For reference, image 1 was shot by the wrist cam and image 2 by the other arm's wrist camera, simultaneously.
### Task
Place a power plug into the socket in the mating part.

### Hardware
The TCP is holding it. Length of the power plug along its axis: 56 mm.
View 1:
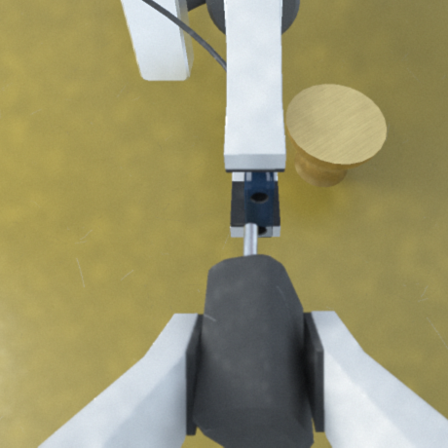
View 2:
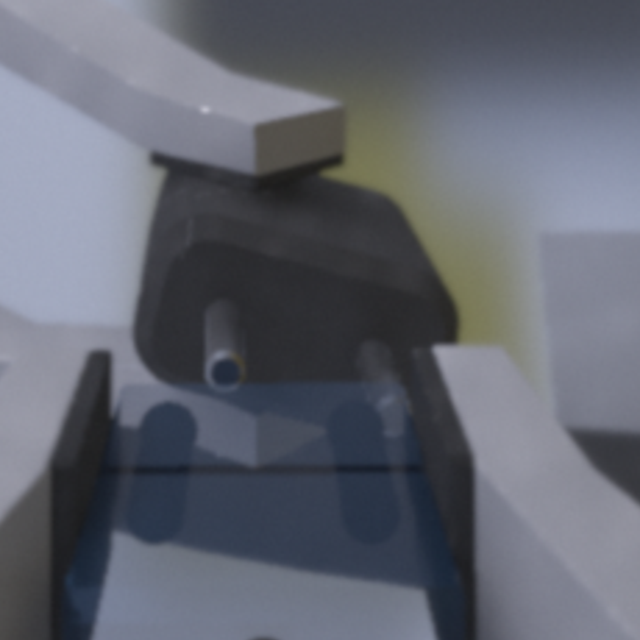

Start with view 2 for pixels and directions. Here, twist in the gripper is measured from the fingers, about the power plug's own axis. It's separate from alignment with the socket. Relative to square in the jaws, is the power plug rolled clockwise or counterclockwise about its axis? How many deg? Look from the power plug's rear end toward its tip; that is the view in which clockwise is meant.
16.1° counterclockwise
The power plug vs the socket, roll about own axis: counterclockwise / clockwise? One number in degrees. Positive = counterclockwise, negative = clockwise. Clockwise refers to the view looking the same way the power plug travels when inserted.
16.2
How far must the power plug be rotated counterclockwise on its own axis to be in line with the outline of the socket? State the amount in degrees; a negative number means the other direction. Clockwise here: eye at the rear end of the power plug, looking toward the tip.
-16.2
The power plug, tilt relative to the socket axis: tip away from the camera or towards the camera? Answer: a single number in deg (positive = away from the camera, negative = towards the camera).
1.2
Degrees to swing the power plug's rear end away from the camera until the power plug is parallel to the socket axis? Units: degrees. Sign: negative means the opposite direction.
1.2
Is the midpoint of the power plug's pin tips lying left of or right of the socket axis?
Right
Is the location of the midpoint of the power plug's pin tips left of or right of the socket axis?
Right
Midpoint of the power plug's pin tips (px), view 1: (259, 242)
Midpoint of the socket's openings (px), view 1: (259, 215)
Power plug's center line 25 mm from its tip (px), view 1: (258, 316)
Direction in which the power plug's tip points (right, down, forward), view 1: [0.00, -0.69, 0.72]
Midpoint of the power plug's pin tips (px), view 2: (309, 395)
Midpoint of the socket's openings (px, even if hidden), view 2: (262, 430)
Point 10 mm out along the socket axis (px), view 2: (261, 387)
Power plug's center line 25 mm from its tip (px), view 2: (292, 307)
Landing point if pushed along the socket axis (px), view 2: (313, 428)
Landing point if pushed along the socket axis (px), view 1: (258, 224)
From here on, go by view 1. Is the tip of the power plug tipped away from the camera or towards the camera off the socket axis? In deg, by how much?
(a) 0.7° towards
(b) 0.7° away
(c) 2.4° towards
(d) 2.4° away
d
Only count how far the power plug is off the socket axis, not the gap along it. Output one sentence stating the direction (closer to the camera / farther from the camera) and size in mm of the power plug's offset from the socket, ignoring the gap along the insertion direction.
The power plug is 5.2 mm farther from the camera.
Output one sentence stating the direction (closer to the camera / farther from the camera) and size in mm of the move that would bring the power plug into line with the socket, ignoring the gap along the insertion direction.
Move it 5.2 mm closer to the camera.
